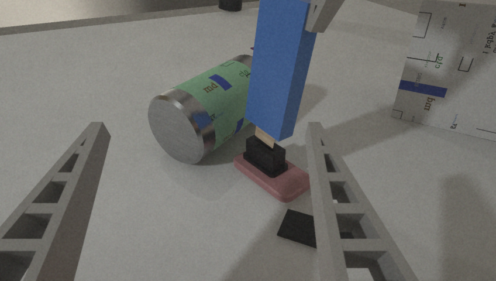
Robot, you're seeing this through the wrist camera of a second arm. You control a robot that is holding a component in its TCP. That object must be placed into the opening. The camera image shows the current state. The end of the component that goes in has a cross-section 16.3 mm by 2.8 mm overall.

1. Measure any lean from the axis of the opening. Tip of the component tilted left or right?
Left

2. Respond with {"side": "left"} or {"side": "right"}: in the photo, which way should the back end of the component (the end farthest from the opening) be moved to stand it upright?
{"side": "left"}
